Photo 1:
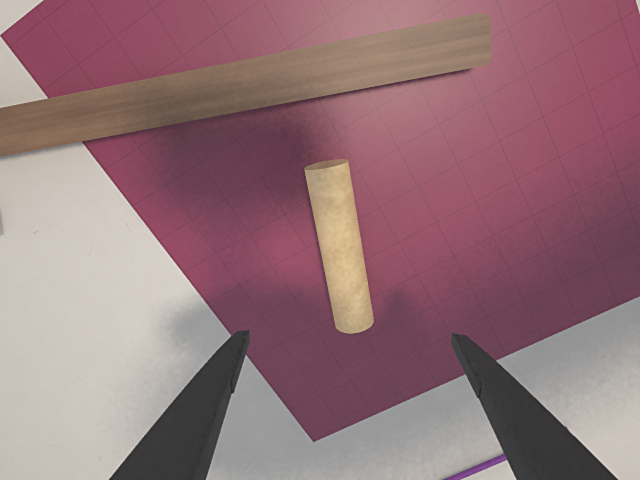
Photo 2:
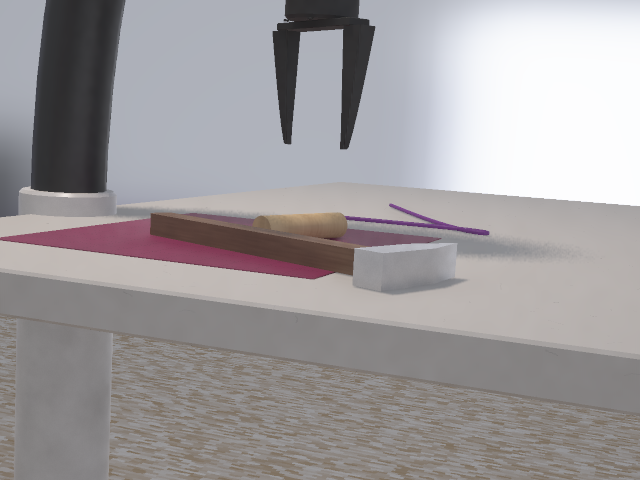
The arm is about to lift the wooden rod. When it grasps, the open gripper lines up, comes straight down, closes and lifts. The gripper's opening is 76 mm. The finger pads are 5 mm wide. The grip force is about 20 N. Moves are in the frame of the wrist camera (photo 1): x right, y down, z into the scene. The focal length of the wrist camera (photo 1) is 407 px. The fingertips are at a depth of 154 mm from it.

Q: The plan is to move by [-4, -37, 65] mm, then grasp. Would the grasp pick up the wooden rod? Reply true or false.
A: true

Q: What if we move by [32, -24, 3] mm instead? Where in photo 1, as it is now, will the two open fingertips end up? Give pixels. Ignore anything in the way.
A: [333, 269] and [531, 272]

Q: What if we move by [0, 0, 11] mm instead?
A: [254, 328] and [442, 331]
